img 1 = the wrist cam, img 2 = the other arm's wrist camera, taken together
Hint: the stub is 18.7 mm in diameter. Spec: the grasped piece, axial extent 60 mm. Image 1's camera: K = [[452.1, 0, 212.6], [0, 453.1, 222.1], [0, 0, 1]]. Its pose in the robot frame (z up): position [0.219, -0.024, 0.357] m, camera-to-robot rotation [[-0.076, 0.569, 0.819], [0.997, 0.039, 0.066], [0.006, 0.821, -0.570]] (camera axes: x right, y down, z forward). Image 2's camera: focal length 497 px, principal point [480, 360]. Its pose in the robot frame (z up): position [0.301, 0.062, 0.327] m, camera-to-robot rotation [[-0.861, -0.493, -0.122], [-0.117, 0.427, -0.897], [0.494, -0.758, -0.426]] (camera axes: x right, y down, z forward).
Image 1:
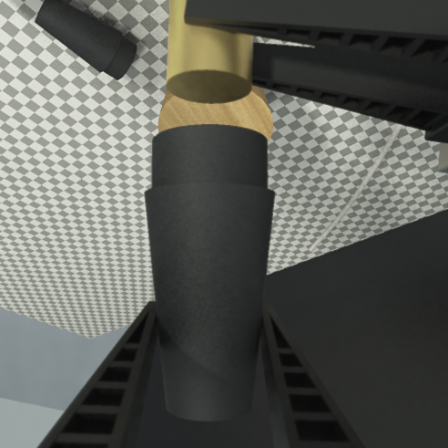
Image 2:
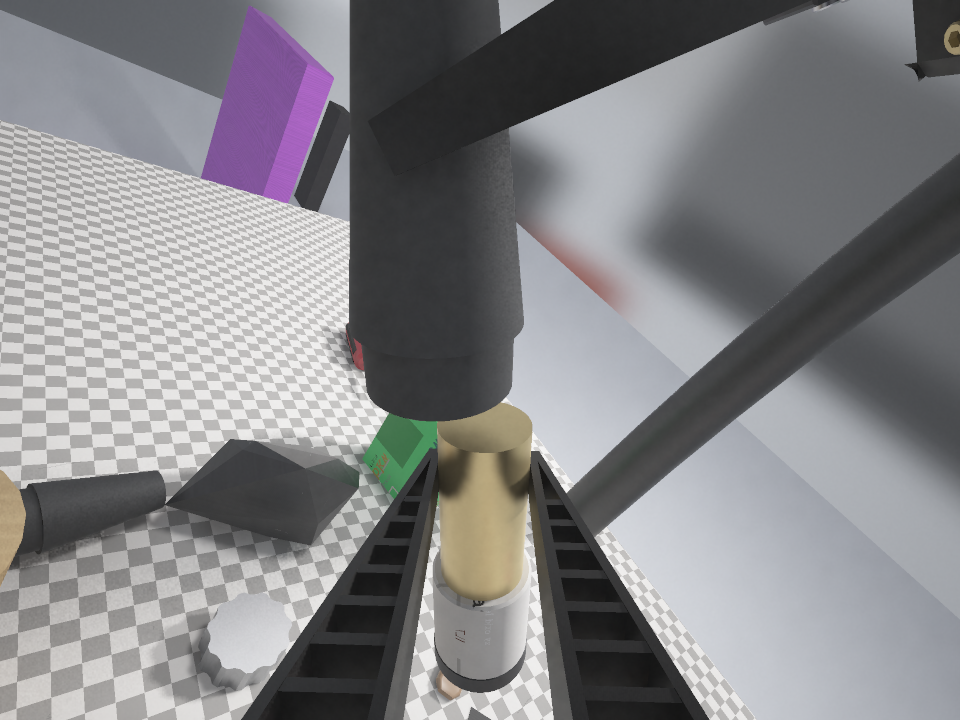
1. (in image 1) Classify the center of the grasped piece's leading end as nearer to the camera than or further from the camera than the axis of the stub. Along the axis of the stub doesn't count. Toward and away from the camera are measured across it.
Further
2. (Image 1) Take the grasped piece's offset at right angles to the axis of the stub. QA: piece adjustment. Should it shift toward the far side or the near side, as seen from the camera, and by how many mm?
Near side, 8.5 mm
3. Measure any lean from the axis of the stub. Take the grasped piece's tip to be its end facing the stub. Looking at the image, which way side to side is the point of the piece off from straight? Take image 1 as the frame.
Left
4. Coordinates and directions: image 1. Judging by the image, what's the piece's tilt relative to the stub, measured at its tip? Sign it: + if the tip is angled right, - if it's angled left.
-2°
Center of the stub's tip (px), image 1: [208, 88]
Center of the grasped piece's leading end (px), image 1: [209, 141]
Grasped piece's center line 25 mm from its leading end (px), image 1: [209, 248]
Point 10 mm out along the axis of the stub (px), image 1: [207, 133]
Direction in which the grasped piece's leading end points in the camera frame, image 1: [0.00, -1.00, 0.09]
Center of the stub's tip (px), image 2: [484, 424]
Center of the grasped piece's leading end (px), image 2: [440, 381]
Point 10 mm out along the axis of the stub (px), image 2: [485, 379]
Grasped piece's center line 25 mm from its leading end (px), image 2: [434, 248]
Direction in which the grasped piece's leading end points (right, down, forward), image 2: [0.00, 0.89, 0.46]
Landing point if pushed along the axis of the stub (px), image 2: [441, 424]
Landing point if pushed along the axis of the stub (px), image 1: [211, 102]
